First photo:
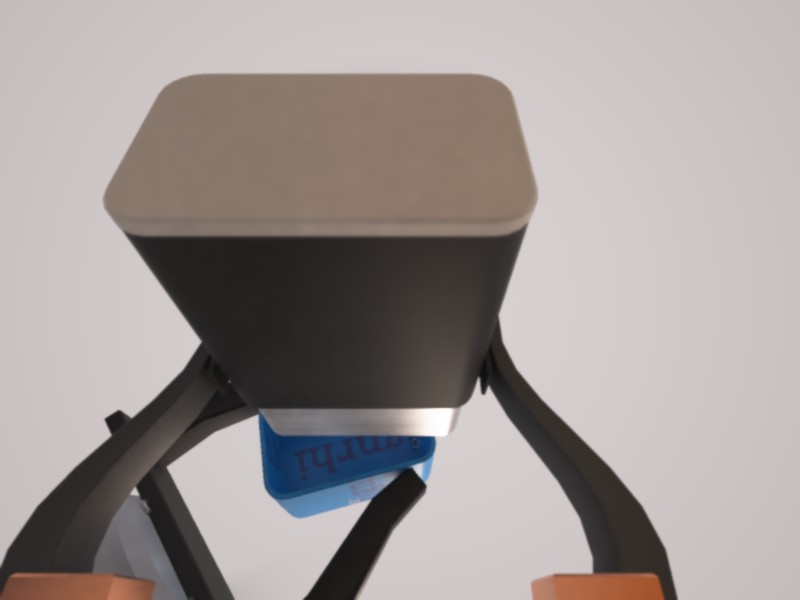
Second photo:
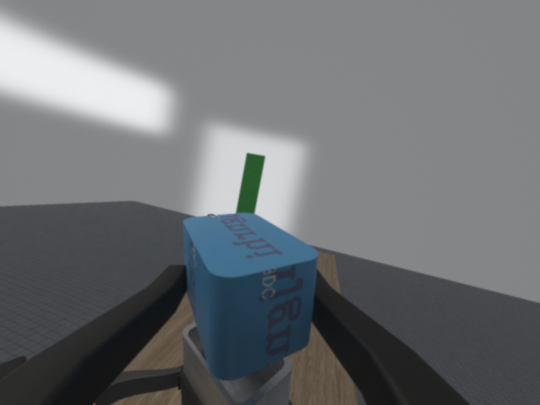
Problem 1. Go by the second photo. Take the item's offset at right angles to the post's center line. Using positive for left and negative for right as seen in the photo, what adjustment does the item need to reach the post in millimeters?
+2 mm
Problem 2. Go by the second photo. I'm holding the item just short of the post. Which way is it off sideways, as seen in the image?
Right.
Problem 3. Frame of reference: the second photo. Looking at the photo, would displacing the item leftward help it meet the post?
Yes
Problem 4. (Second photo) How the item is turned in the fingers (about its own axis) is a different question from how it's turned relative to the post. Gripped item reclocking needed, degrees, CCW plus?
-25.0°
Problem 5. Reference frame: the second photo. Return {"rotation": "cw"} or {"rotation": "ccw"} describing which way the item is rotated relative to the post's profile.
{"rotation": "cw"}
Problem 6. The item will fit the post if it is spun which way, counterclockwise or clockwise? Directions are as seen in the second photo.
counterclockwise
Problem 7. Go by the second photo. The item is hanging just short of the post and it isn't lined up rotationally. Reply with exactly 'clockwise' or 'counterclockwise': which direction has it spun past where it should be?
clockwise
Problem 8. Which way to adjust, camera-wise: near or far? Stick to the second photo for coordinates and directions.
Far.
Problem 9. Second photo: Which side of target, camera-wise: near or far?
Near.
